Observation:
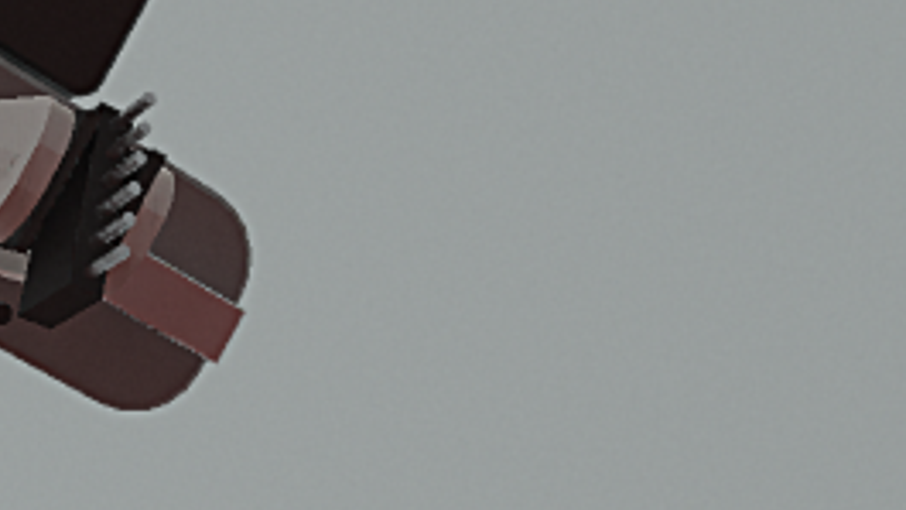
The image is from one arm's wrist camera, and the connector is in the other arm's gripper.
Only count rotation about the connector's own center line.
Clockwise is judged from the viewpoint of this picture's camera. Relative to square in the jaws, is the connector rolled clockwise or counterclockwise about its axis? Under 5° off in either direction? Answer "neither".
Counterclockwise
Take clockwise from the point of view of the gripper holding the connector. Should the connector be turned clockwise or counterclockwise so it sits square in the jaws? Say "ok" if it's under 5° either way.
Counterclockwise
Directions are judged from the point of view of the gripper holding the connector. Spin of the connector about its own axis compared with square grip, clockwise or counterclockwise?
Clockwise
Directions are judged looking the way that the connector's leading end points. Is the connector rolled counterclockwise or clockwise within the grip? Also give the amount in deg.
Clockwise, 9.6°
